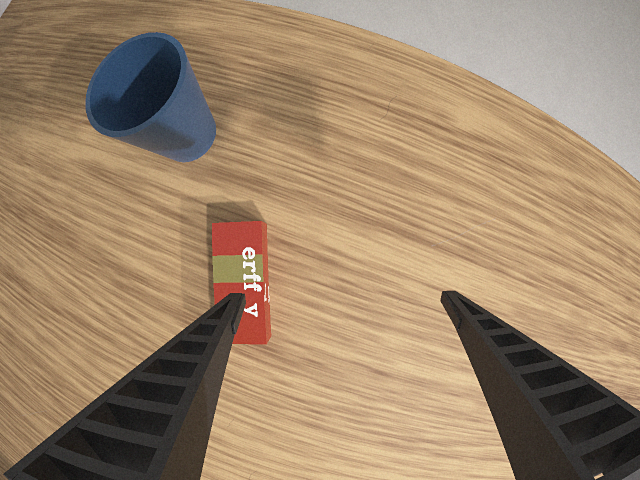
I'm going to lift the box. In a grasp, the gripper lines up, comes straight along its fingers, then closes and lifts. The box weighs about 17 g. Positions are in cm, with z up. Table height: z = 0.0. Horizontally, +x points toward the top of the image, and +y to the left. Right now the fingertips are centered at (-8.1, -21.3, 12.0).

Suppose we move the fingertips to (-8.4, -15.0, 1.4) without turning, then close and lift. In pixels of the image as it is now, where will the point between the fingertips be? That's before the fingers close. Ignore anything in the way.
(240, 281)

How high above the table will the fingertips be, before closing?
1.4 cm

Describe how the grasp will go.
It's held firmly, and lifts cleanly.

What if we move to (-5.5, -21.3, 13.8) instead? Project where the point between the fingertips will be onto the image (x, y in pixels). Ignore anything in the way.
(350, 224)

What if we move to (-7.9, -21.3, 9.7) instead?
(341, 287)

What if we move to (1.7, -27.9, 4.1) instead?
(432, 129)

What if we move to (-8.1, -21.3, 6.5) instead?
(336, 284)
